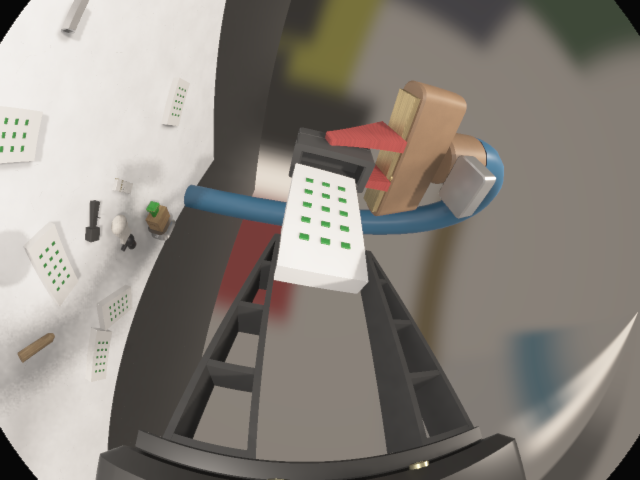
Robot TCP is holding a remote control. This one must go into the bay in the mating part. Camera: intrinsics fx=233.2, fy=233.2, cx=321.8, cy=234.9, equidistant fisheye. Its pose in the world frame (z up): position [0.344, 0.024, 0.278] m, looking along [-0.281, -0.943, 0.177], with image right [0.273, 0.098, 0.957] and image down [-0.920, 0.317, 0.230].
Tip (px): [323, 178]
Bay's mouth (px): [331, 169]
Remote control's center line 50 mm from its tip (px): [321, 228]
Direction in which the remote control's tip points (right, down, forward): [0.02, -0.74, 0.67]
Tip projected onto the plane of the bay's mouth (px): [323, 171]
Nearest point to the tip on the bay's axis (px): [331, 176]
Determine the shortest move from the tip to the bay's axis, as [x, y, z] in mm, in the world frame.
[3.1, 1.5, 5.2]
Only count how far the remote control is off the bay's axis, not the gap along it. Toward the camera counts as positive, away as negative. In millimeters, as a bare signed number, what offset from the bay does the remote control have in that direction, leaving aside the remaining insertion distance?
-2
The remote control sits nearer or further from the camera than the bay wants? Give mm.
Further, 2 mm.
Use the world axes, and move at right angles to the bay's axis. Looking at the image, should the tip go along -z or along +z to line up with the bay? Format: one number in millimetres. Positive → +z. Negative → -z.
5
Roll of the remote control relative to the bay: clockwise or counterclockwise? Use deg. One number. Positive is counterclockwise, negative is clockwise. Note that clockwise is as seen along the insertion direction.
-2
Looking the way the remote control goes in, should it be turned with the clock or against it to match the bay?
Against it
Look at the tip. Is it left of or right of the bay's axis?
Left
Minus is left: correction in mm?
6 mm
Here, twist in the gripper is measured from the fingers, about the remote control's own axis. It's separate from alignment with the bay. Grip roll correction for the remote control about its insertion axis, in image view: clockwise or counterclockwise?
counterclockwise
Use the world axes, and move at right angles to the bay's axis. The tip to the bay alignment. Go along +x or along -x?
+x
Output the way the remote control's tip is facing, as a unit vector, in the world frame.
[0.50, -0.87, -0.04]
